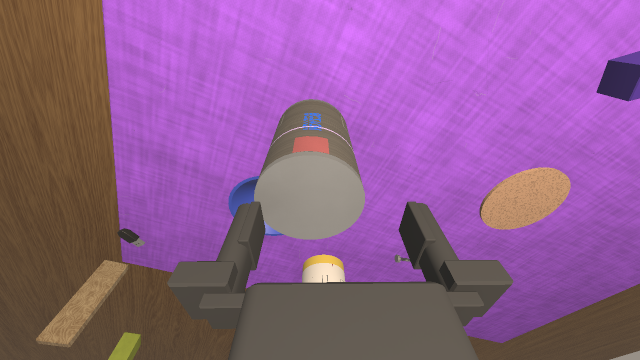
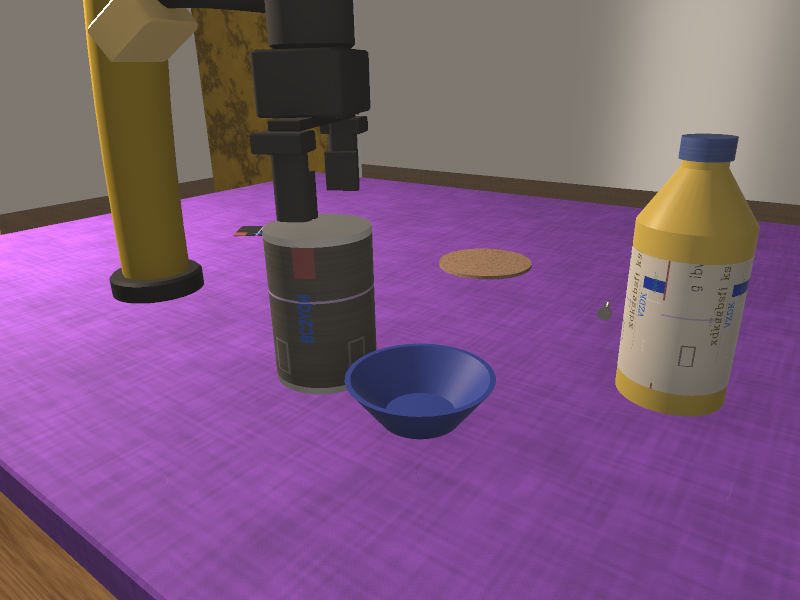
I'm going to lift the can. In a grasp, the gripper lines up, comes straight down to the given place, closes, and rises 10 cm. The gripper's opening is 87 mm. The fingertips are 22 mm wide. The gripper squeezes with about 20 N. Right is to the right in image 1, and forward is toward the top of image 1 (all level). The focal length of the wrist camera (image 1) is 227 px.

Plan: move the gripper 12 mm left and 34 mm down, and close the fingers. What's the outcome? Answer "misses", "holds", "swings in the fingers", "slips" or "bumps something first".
holds

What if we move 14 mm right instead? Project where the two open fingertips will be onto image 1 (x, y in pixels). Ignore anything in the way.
(285, 216) and (424, 216)

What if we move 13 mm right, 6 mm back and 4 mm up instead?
(284, 227) and (422, 227)

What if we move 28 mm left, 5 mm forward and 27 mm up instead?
(196, 248) and (365, 247)

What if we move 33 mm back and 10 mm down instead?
(272, 238) and (388, 237)

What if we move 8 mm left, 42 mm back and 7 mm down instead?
(263, 249) and (377, 248)

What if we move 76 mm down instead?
(279, 155) and (376, 155)

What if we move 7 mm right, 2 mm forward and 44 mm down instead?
(282, 174) and (394, 174)

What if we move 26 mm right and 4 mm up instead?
(304, 220) and (445, 220)
